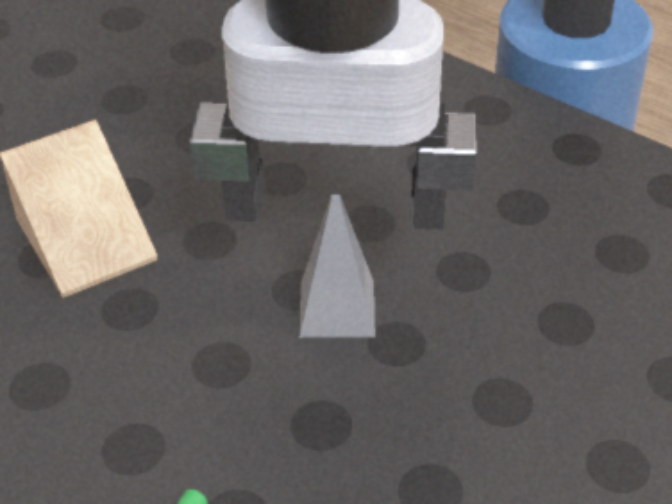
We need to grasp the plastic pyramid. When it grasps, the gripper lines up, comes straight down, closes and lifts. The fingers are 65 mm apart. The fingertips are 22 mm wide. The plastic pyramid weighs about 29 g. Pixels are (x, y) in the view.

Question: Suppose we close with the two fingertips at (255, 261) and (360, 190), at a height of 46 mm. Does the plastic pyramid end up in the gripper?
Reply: No.
